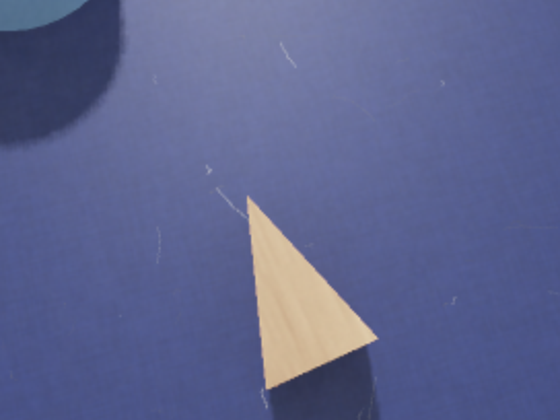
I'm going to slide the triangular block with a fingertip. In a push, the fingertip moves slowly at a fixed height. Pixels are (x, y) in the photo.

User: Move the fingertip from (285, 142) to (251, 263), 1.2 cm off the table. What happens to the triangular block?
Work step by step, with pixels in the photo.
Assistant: In the photo, it goes mostly down.
The center of mass is at (295, 310).
The push's line passes left of the center of mass.
Pushing down, left of the center of mass, turns it counterclockwise.
Answer: It slides, and turns counterclockwise by about 40° (seen from above).
